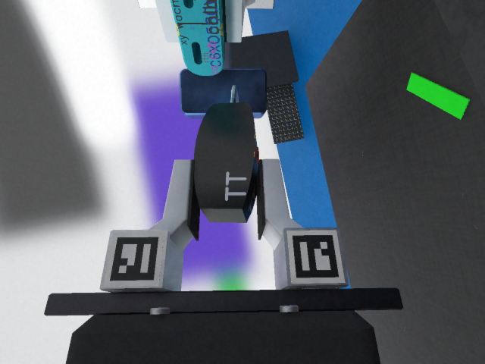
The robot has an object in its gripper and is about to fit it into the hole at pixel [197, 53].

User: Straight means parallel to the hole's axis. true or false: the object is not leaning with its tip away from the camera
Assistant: false

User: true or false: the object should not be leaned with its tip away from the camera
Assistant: true

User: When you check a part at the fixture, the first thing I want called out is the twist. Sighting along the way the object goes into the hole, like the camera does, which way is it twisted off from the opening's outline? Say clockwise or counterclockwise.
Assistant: counterclockwise

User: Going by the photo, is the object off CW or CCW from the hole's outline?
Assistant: It's off 8° CCW.

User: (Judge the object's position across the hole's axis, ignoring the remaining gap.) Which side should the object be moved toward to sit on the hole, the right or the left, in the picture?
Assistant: left

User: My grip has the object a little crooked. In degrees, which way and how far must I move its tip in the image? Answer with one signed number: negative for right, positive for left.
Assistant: 4°

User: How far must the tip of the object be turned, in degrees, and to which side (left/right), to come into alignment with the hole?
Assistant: 4 degrees, left

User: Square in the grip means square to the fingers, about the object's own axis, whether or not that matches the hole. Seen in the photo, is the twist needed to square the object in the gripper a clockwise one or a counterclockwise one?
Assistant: It's a clockwise twist.

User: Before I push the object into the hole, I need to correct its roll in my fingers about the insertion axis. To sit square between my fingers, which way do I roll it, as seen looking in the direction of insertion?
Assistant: Clockwise

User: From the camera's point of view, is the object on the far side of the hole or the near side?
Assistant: The far side

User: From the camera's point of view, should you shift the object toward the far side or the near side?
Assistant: The near side

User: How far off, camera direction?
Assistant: 13.8 mm too far from the camera.
